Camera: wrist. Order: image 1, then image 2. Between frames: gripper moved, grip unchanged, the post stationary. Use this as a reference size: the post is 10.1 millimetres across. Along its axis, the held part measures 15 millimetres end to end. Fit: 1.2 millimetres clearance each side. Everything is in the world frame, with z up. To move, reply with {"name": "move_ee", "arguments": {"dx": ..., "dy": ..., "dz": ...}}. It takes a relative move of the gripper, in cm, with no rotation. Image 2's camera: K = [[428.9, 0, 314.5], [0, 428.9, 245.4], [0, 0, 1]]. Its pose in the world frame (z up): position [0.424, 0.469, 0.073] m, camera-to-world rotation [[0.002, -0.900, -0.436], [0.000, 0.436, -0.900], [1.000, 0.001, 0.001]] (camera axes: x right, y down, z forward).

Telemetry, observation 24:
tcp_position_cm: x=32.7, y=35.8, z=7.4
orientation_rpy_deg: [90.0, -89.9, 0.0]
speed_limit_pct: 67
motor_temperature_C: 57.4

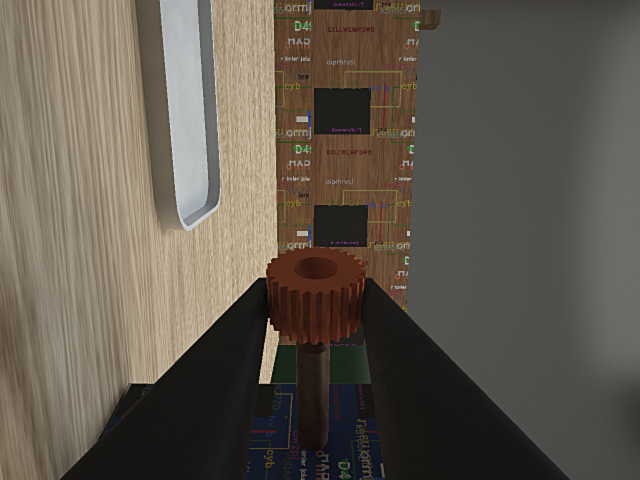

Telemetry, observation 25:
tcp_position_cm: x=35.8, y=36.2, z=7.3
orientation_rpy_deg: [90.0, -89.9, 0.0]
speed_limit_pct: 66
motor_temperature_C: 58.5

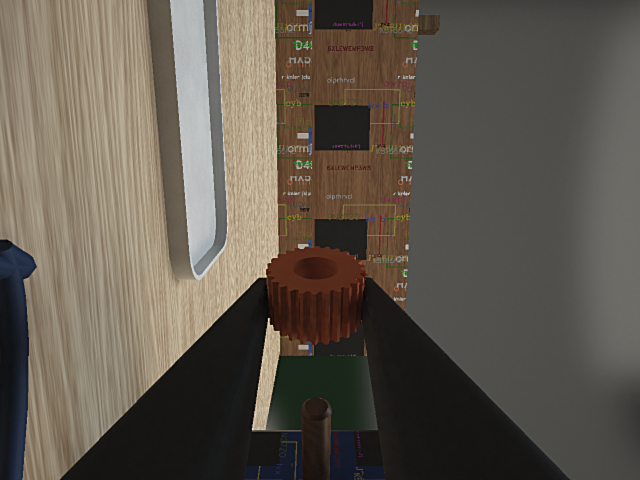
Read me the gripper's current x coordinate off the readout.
35.8

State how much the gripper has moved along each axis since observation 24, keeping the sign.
x=3.1, y=0.4, z=-0.1

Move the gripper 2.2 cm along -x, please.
{"name": "move_ee", "arguments": {"dx": -2.2, "dy": 0.0, "dz": 0.0}}
